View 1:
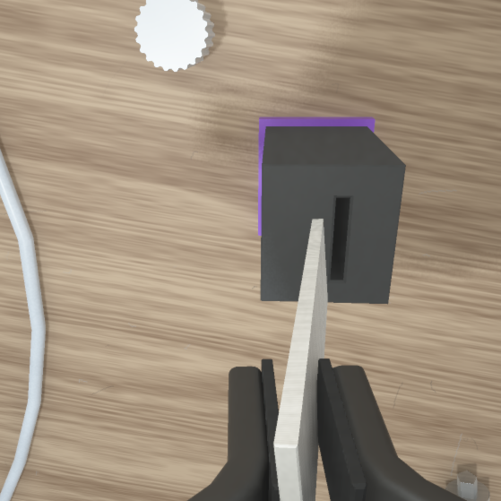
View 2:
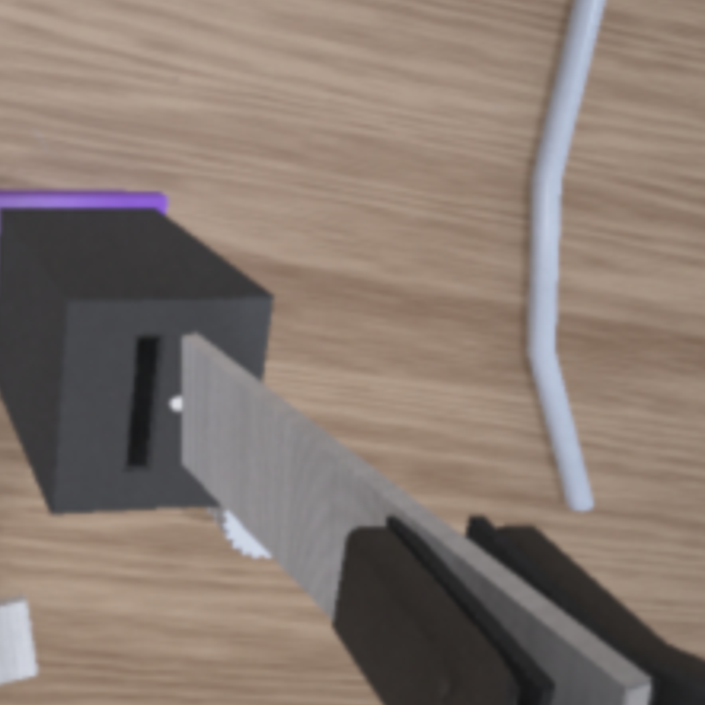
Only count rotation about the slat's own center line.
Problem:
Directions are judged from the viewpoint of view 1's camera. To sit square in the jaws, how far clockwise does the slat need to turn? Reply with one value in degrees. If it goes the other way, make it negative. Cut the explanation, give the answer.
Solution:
6.3
